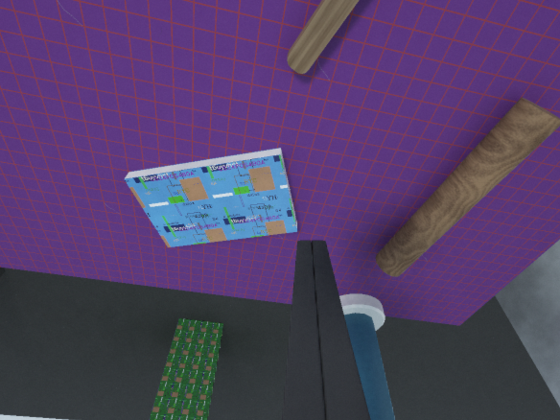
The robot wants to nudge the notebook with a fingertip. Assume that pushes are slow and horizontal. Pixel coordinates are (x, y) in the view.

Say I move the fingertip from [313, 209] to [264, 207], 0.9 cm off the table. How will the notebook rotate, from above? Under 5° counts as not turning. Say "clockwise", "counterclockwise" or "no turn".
no turn
